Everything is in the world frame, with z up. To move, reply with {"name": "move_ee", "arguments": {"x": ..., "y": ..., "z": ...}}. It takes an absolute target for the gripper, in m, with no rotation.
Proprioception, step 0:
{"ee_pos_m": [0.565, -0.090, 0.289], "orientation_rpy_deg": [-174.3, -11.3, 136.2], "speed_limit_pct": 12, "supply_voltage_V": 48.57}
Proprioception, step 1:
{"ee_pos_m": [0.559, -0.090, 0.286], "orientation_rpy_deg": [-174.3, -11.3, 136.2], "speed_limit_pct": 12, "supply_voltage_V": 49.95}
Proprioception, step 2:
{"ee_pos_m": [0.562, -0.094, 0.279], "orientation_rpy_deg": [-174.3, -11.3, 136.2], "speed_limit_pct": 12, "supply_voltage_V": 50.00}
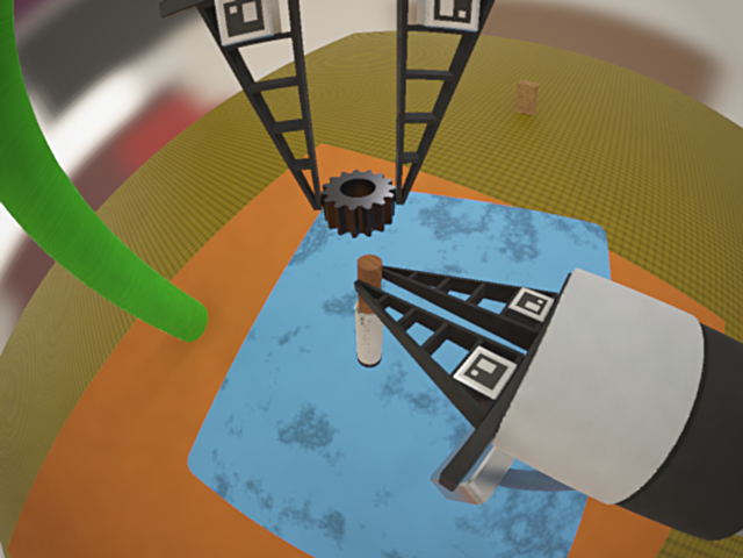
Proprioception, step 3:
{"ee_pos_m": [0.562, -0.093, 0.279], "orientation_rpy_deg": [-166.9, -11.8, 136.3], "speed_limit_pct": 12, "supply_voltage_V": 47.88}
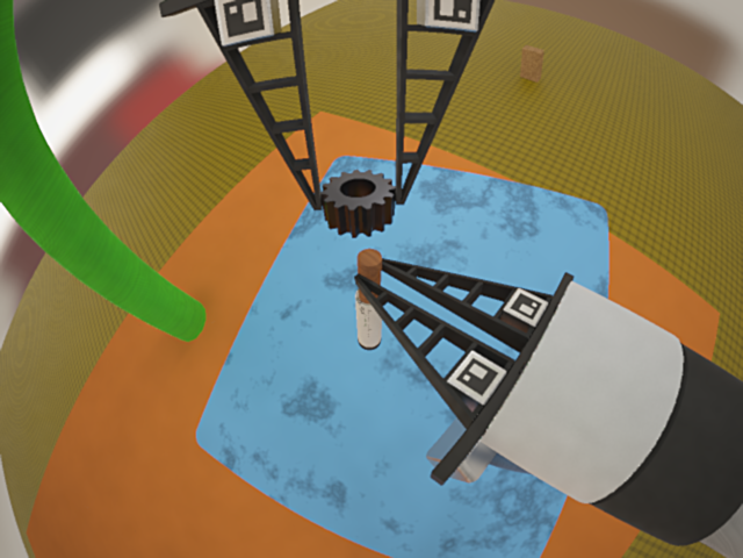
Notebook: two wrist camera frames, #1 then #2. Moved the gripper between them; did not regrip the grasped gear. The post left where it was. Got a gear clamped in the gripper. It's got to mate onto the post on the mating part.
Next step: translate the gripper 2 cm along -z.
{"name": "move_ee", "arguments": {"x": 0.562, "y": -0.093, "z": 0.259}}

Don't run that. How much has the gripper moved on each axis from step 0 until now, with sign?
[-0.003, -0.003, -0.010]
